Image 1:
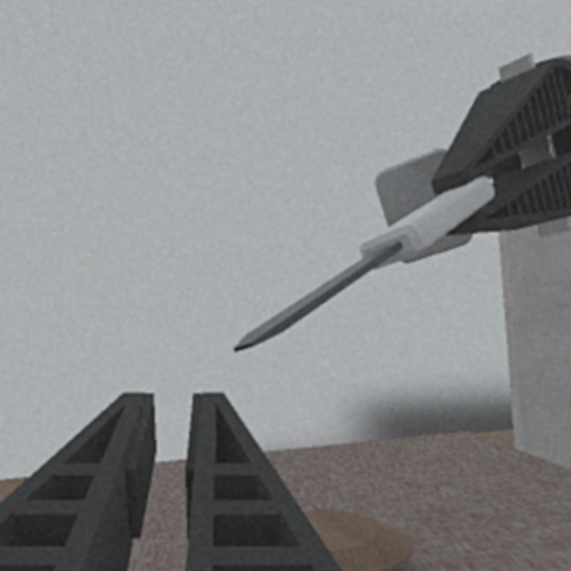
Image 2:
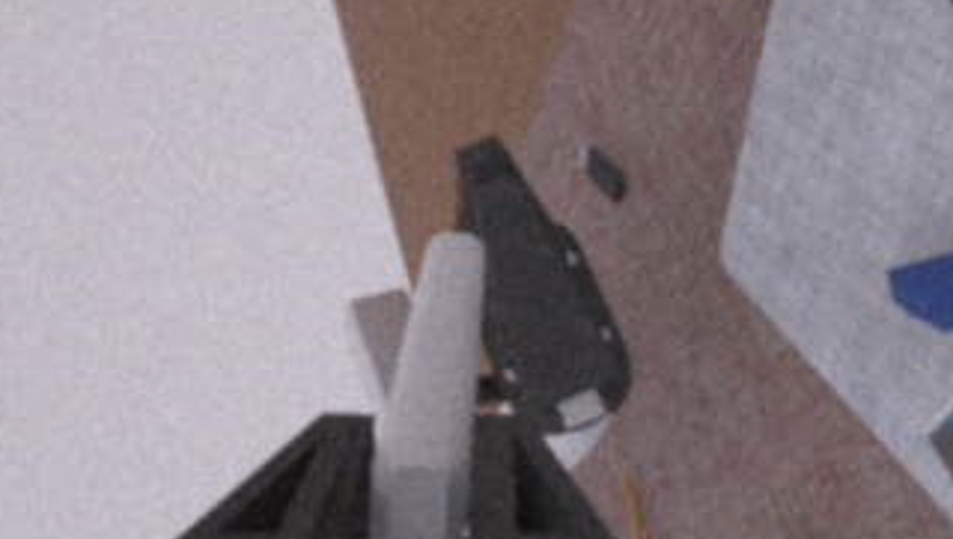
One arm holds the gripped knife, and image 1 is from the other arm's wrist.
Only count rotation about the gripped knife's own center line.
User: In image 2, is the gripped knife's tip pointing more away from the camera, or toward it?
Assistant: away
